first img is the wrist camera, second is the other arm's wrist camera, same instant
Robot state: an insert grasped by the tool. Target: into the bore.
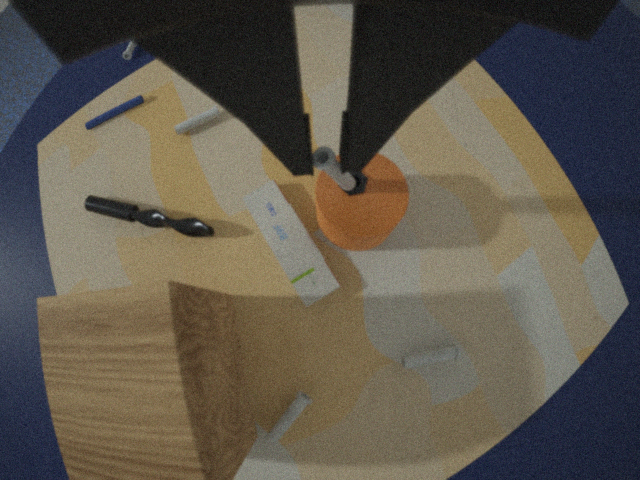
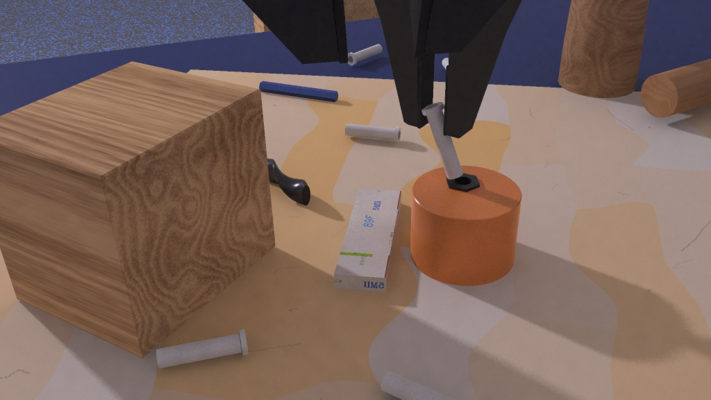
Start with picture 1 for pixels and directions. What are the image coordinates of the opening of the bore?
(353, 181)
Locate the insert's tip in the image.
(348, 183)
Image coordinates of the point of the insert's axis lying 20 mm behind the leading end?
(333, 167)
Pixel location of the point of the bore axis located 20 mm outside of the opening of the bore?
(357, 161)
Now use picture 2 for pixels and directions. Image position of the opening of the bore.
(463, 180)
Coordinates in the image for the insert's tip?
(455, 175)
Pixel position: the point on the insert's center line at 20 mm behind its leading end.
(440, 131)
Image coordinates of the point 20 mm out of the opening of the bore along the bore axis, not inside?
(465, 137)
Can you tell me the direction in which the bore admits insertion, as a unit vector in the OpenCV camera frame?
[0.02, 0.86, 0.50]
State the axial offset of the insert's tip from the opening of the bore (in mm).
2.4
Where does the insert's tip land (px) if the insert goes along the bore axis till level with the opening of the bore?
(455, 180)
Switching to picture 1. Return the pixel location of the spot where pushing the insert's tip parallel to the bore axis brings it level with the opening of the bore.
(348, 185)
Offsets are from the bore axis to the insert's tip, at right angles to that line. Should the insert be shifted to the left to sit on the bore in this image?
No
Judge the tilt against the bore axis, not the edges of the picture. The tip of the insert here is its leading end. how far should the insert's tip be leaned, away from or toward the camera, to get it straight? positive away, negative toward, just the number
-8°
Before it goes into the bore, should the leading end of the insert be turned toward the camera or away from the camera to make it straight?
toward
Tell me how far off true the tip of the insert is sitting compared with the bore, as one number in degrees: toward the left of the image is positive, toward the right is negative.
-21°
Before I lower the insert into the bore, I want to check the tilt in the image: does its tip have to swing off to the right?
No
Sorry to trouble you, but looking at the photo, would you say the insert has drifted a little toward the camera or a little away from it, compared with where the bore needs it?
toward
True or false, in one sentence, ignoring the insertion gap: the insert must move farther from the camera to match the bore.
True, it must move farther from the camera.
